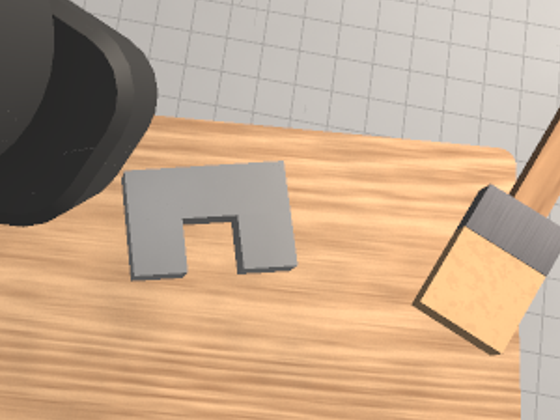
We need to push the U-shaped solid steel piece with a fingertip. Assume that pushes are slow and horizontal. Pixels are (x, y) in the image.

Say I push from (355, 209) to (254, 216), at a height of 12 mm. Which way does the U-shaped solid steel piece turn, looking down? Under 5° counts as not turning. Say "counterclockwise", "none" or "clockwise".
none
